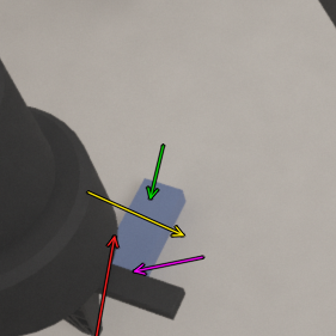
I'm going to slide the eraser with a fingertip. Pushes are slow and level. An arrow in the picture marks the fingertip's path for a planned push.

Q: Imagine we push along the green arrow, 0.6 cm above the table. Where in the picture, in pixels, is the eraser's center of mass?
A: (143, 233)

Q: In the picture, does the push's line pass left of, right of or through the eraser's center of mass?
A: Through it

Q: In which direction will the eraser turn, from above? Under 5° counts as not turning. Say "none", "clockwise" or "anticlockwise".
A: none
